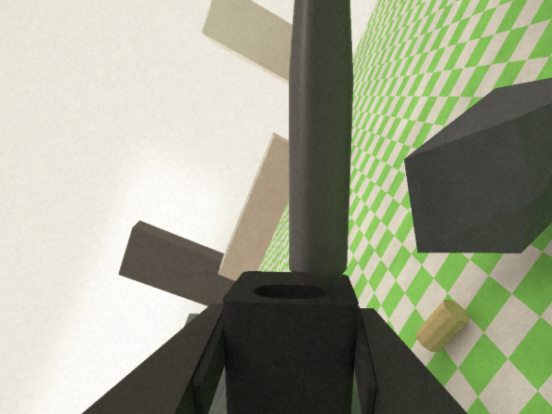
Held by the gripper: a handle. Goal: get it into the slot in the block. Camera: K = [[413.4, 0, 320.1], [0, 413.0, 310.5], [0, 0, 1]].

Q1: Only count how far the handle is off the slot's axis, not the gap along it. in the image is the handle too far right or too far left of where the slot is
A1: too far right

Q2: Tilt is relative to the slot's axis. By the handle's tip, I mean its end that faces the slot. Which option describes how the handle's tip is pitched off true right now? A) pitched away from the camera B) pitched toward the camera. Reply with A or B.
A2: B
